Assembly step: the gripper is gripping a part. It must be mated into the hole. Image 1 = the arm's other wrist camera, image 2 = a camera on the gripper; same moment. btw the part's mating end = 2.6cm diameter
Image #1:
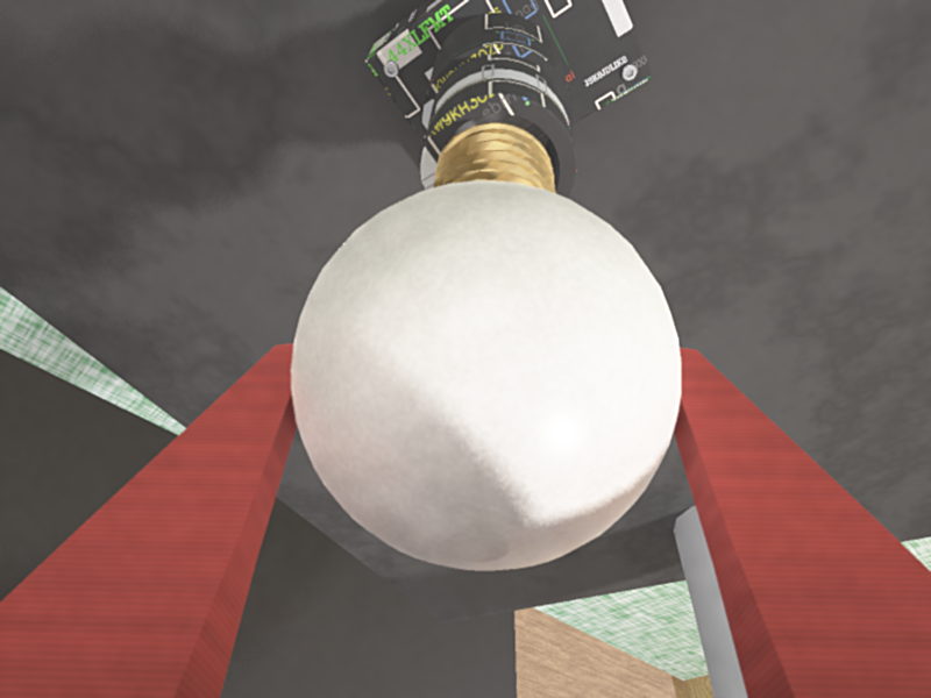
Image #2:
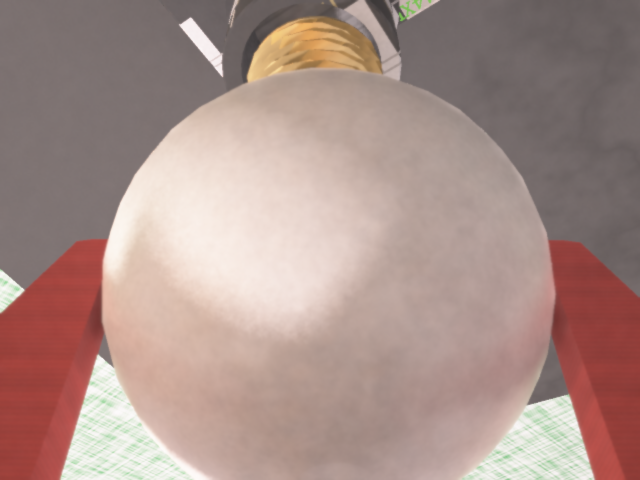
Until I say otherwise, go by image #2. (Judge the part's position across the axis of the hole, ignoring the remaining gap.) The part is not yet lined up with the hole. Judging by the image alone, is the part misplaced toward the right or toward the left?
Toward the right

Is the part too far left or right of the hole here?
right

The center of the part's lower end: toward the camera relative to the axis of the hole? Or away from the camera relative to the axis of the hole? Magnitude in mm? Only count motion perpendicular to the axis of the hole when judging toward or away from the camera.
0 mm

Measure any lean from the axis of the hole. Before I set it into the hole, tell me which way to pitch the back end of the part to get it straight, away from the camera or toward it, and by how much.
Away from the camera by 2°

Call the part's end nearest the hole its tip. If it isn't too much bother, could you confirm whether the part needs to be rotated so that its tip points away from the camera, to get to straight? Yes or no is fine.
No
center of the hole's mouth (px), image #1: [498, 175]
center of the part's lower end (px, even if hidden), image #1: [494, 177]
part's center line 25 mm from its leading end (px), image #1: [491, 243]
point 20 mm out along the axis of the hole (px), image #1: [499, 222]
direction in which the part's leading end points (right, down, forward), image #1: [0.06, -0.71, 0.70]
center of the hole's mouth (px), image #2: [311, 71]
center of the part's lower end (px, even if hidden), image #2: [315, 78]
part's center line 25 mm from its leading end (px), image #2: [319, 148]
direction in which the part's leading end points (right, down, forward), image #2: [-0.01, -0.64, 0.76]
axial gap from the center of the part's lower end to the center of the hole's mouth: 2 mm
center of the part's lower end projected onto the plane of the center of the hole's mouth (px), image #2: [315, 73]
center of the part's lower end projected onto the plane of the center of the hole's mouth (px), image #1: [494, 173]
